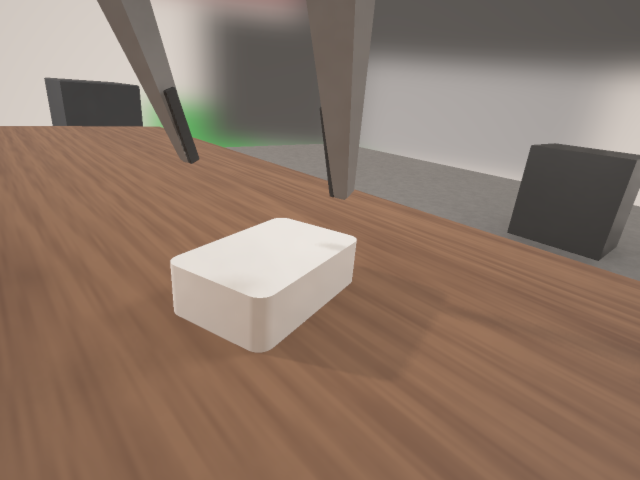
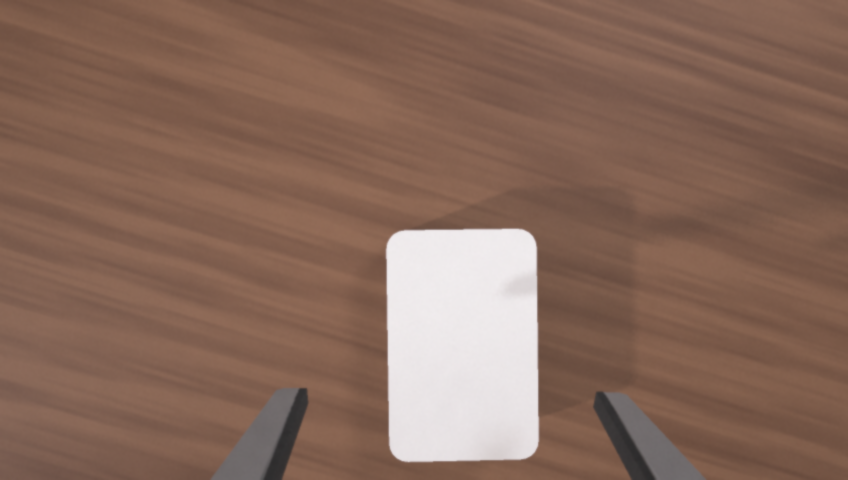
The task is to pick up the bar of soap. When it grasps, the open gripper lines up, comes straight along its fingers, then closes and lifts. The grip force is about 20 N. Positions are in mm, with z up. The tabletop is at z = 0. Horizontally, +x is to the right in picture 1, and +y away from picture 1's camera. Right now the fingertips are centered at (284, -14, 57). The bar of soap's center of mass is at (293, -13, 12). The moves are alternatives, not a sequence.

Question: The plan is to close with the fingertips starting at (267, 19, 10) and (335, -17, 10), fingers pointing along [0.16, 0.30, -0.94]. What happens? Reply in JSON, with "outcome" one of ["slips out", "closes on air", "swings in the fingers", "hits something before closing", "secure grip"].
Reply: {"outcome": "secure grip"}

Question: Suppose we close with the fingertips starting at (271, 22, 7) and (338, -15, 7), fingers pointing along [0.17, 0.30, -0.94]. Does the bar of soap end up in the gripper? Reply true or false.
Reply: true

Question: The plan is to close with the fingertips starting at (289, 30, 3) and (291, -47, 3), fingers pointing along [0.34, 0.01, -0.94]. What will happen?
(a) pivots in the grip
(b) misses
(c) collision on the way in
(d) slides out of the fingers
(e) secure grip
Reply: c

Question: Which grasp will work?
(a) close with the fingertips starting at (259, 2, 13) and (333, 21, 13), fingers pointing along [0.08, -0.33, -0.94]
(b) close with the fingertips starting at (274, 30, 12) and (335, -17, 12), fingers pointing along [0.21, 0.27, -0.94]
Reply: (b)

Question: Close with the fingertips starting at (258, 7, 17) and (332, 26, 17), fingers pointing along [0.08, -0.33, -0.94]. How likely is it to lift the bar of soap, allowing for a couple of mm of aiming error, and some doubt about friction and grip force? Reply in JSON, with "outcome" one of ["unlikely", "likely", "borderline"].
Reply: {"outcome": "unlikely"}

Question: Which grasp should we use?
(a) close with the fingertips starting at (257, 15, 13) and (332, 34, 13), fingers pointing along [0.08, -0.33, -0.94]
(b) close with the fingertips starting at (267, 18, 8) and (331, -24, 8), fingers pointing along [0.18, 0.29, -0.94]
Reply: (b)

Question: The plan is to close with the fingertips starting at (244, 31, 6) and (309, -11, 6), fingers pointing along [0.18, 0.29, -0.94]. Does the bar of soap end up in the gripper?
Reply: No.
